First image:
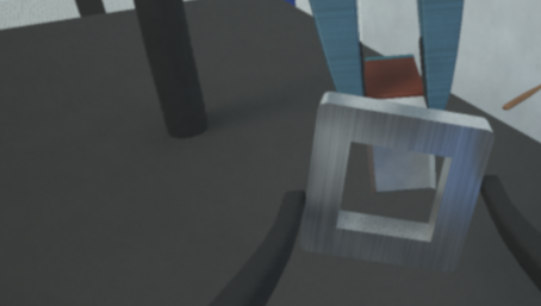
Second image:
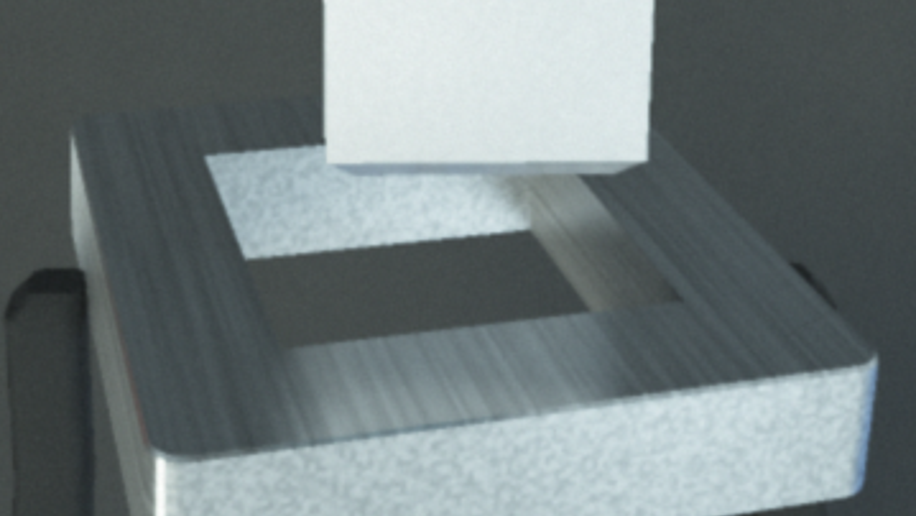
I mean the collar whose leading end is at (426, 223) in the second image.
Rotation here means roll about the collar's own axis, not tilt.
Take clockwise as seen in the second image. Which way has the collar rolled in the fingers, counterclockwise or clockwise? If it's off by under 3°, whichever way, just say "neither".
counterclockwise
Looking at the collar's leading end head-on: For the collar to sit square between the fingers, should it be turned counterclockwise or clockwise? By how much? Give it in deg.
14° clockwise
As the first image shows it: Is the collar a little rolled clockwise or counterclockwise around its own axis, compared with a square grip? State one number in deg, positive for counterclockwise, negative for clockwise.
-14
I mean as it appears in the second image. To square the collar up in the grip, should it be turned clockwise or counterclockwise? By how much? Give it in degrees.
14° clockwise
